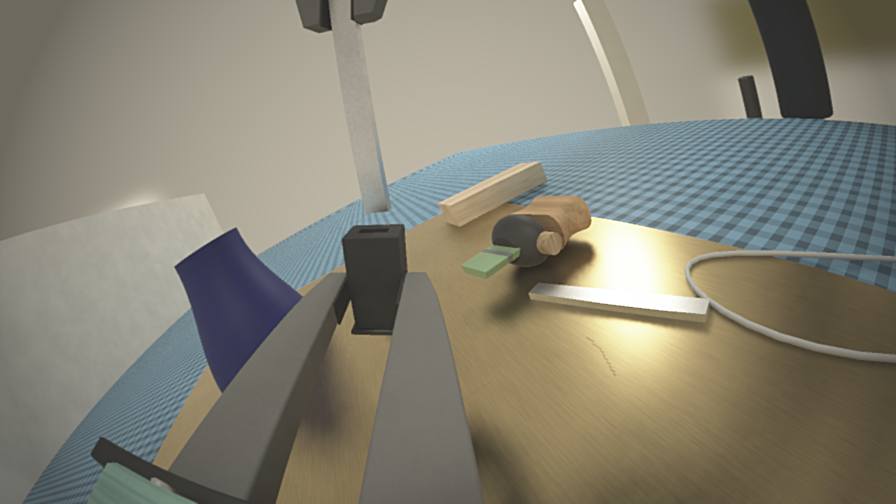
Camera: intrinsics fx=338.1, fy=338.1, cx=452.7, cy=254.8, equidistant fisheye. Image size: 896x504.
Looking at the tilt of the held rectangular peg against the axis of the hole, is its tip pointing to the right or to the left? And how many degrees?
7° right
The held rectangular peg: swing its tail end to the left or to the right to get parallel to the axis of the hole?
Right
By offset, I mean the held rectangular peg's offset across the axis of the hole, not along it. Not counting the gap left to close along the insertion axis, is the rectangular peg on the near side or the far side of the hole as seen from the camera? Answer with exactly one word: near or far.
far
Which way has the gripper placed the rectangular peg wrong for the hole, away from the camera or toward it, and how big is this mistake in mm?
Away from the camera, 11.6 mm.
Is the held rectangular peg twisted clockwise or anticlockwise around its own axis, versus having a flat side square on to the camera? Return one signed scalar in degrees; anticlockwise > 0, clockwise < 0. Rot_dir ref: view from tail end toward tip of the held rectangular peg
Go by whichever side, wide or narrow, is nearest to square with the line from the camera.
-25
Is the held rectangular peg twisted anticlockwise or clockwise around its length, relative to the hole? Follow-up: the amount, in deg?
10° clockwise
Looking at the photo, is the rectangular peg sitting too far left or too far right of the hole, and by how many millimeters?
Too far right, 2.1 mm
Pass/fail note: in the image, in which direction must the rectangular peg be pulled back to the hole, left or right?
Left
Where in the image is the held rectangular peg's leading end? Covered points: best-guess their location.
[378, 211]
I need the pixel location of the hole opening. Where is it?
[373, 230]
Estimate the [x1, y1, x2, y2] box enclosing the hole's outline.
[358, 227, 389, 232]
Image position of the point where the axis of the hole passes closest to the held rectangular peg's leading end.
[372, 220]
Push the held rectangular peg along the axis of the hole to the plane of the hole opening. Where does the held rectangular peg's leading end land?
[379, 220]
